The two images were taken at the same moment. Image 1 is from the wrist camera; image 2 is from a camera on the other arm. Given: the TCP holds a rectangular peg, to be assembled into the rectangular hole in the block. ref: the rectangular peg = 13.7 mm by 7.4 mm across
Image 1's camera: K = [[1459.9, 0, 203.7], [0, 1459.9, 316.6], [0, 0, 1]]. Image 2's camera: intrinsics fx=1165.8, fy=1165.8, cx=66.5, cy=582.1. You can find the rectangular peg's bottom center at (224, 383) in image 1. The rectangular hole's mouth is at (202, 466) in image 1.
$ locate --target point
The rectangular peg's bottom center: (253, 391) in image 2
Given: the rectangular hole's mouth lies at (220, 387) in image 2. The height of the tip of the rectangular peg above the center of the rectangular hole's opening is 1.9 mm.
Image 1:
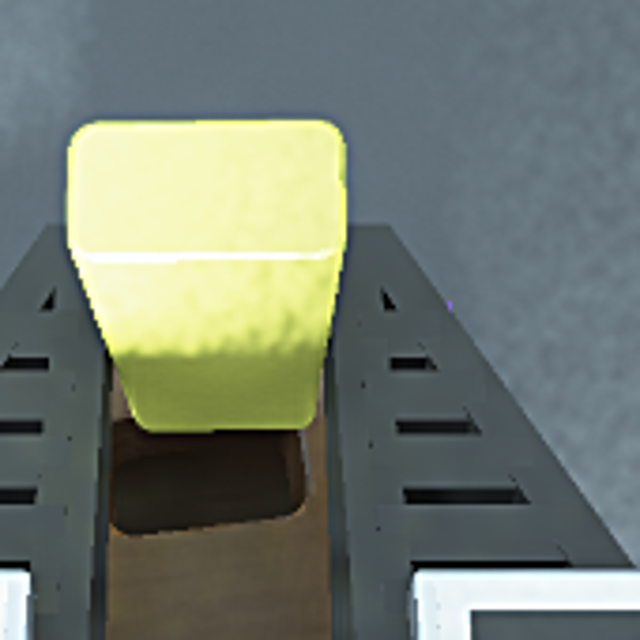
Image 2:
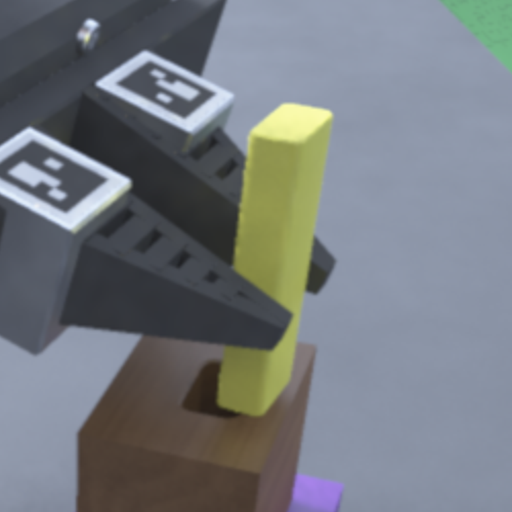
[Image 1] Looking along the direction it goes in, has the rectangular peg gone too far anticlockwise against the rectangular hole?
No

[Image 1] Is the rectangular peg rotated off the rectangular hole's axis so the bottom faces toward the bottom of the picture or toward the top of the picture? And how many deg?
0.4° down

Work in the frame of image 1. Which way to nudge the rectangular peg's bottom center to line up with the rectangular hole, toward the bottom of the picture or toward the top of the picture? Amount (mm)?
6 mm down

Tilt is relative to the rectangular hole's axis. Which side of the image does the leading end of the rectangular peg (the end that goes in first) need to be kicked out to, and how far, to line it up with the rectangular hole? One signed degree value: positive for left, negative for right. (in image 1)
2.0°

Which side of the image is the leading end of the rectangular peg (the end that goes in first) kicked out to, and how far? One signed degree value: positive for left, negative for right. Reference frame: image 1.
-2.0°

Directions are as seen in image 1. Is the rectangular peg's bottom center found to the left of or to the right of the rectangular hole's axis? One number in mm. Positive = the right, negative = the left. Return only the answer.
2

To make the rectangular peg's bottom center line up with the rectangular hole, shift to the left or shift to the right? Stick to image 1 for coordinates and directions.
left
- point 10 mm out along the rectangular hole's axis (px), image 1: (202, 440)
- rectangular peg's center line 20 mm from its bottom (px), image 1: (217, 306)
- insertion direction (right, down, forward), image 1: [0.00, 0.28, 0.96]
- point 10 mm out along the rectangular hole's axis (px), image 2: (226, 330)
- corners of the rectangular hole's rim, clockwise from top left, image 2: (205, 358), (261, 368), (235, 419), (177, 407)
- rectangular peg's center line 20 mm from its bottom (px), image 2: (271, 268)
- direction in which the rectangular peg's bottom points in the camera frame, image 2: [-0.02, 0.76, 0.64]
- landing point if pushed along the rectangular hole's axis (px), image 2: (252, 402)
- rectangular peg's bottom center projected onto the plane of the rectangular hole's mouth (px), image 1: (223, 389)
